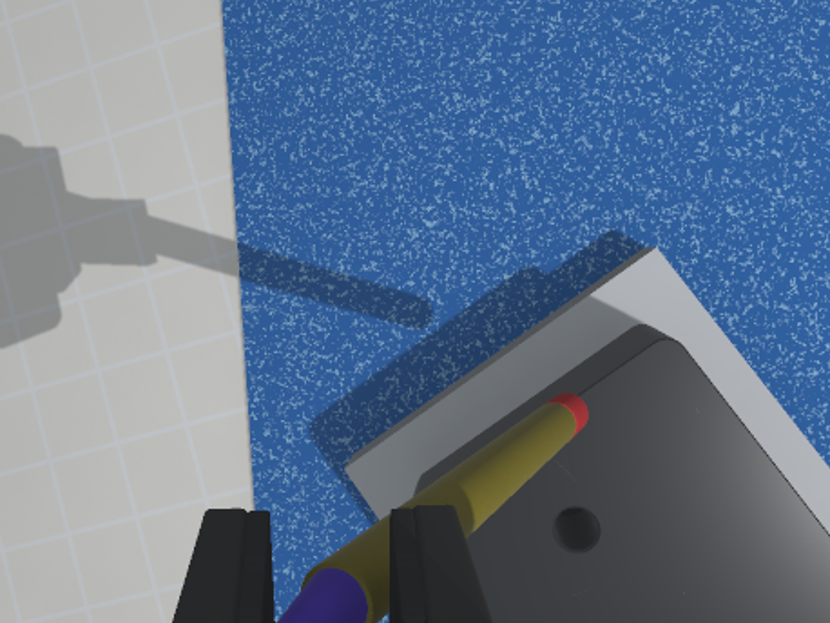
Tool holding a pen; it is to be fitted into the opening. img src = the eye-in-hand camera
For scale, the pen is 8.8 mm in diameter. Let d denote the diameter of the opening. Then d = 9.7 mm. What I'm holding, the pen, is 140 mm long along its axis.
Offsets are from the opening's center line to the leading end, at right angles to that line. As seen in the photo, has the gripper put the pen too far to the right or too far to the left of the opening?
It has put it too far to the left.
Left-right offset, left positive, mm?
2.1 mm
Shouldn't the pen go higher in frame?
No
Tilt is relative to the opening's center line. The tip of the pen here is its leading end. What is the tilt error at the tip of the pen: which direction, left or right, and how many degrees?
Right, 16°
